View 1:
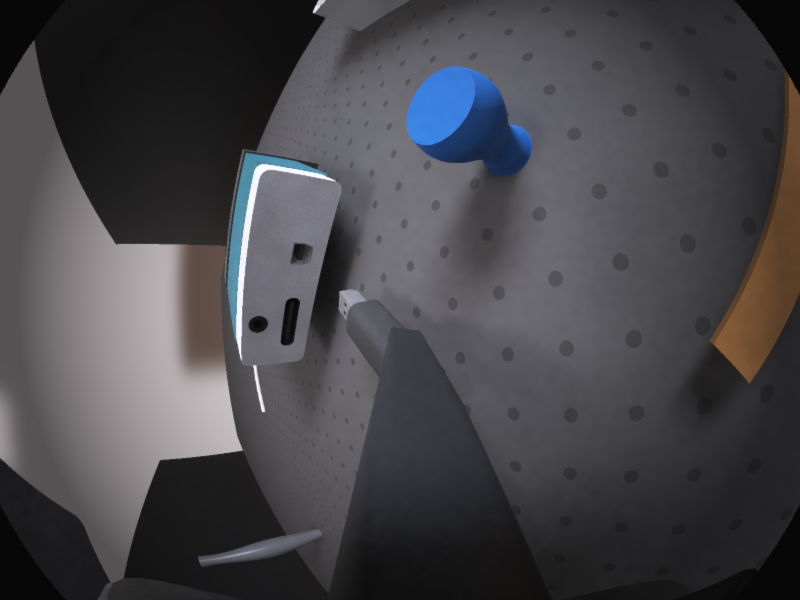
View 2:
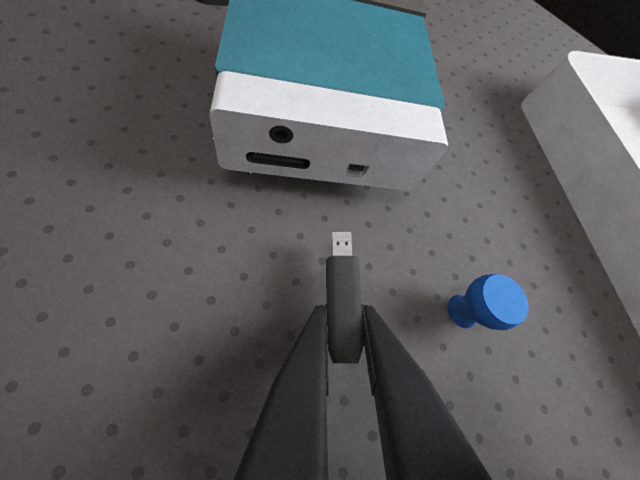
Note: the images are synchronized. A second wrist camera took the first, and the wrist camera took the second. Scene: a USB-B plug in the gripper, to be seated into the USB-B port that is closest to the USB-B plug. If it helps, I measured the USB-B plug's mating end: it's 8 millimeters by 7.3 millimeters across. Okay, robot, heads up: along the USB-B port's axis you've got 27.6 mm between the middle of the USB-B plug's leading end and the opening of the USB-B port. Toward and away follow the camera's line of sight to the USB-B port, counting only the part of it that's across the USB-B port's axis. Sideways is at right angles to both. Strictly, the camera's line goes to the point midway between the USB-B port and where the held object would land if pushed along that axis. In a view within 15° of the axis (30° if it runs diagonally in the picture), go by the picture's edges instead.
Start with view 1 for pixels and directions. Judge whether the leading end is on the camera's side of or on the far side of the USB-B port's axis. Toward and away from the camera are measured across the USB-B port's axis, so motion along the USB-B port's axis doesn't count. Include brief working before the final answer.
View 1: leading end at [347, 298], USB-B port at [301, 254]
View 2: leading end at [341, 234], USB-B port at [356, 170]
Let g be the gap along the axis, d the offset away from view 1's camera, and s the offset to the right in view 1
s ≈ 4.0 mm
In view 1 it looks 23.0 mm out along the axis: 0.48 g + 0.88 d - 0.03 s = 23.0
In view 2 it looks 27.1 mm out along the axis: 0.8 g + 0.25 d + 0.55 s = 27.1
Solving: g = 27.6 mm, d = 11.2 mm
Answer: far side
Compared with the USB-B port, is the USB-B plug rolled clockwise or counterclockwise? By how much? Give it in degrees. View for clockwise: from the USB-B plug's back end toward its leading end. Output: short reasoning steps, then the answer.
Across its leading end, its midline runs from [338, 300] to [356, 296]
Matched to the USB-B port, that would run from [339, 298] to [356, 298]
So it's rolled about 11° counterclockwise
Answer: 11° counterclockwise
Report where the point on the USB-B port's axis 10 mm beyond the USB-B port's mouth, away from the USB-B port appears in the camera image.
[308, 264]
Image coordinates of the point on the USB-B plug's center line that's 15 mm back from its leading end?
[366, 322]
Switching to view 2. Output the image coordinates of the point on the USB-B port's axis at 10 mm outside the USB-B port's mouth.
[357, 189]
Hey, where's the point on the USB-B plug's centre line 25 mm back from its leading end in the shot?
[343, 290]
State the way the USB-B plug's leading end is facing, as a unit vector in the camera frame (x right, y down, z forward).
[0.00, -0.91, 0.41]
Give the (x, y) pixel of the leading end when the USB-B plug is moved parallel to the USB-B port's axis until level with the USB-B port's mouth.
[339, 183]
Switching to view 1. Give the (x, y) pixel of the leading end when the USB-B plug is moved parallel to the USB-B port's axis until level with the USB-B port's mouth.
[322, 266]
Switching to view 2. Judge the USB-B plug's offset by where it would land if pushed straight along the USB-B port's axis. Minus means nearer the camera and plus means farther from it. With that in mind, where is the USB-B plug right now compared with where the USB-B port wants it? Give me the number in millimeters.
+8.7 mm
